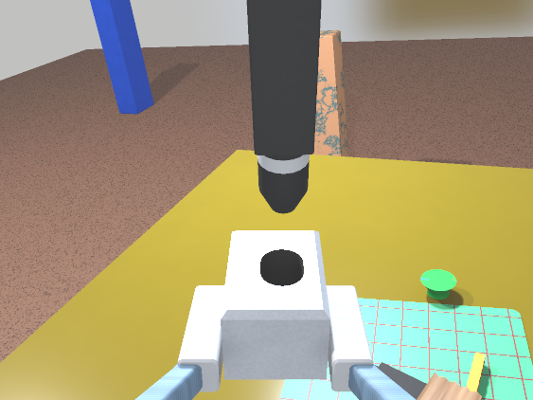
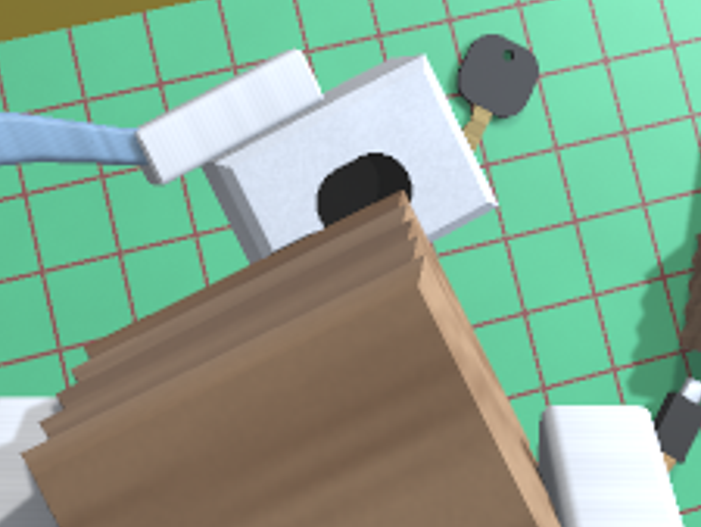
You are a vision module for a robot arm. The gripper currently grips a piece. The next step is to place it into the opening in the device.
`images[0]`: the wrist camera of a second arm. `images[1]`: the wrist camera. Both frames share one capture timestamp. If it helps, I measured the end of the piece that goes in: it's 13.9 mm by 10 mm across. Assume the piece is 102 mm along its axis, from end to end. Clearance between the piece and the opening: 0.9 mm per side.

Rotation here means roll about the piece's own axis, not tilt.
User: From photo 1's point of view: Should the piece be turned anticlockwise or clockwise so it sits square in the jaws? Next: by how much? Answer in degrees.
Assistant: Clockwise, 27°
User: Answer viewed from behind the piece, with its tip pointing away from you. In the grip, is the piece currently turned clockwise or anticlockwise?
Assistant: Anticlockwise
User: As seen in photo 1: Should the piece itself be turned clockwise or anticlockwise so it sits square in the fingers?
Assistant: Clockwise
